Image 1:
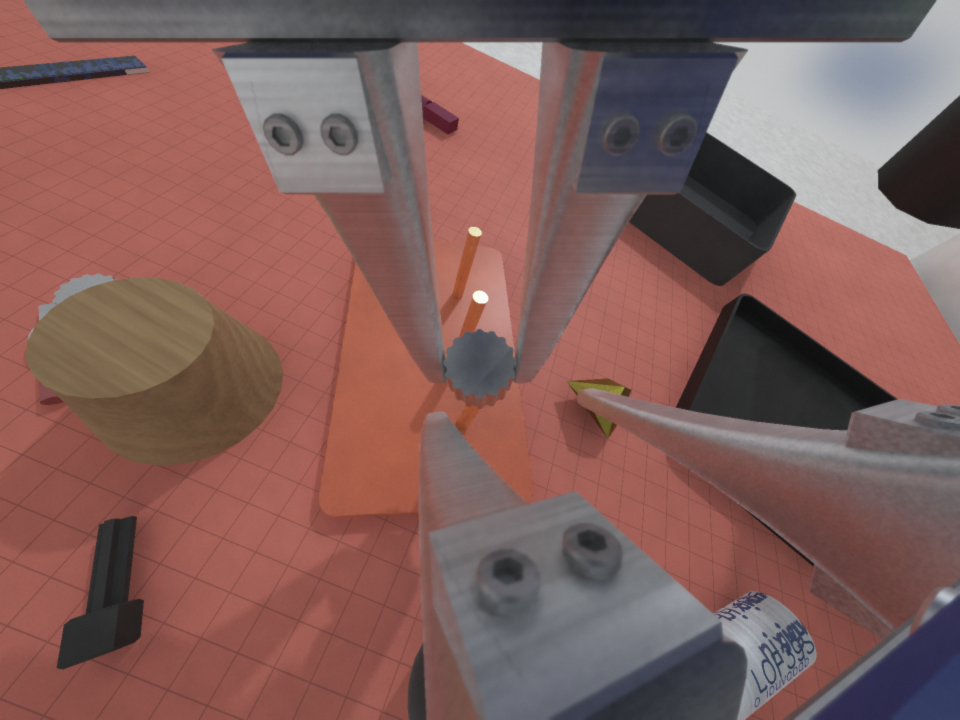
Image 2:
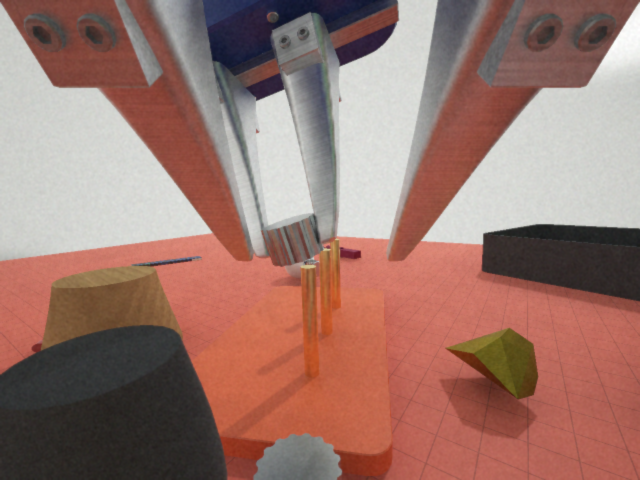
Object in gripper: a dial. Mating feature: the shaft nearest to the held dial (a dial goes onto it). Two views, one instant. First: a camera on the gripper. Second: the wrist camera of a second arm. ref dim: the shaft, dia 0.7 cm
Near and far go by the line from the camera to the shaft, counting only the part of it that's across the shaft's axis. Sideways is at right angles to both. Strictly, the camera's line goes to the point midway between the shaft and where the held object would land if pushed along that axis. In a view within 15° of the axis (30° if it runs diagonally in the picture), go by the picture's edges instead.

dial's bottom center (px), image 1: [480, 377]
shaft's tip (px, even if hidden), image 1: [487, 383]
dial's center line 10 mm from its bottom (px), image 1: [480, 368]
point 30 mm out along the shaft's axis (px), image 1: [512, 344]
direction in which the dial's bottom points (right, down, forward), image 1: [0.00, 0.35, 0.93]
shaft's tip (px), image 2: [308, 266]
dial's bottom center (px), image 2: [298, 255]
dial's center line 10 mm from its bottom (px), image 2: [291, 235]
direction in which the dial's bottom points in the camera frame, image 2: [0.29, 0.93, 0.21]
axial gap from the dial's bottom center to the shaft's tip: 4.9 mm
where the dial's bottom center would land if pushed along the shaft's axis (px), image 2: [299, 266]
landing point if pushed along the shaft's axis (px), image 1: [477, 382]
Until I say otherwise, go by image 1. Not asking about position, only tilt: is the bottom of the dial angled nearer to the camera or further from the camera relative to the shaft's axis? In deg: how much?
14° further
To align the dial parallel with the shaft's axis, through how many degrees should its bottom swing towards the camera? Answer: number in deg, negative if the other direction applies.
+14
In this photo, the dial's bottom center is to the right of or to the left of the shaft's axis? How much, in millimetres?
3.9 mm left
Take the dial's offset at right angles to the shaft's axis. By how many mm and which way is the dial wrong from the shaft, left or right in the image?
3.9 mm left
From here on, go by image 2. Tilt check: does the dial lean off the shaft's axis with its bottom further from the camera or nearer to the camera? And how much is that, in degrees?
4° further
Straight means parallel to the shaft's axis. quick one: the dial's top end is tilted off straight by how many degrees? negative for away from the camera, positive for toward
+4°
